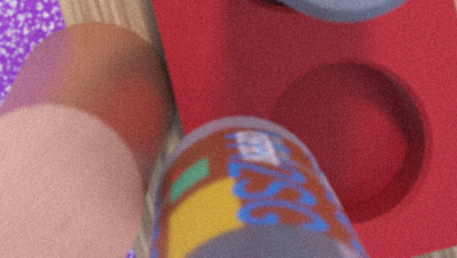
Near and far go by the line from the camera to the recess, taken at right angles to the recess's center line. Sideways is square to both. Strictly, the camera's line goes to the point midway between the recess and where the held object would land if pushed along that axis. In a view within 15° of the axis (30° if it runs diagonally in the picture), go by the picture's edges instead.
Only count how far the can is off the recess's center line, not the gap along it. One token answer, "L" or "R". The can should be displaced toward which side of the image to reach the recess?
R
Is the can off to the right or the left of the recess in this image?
The left
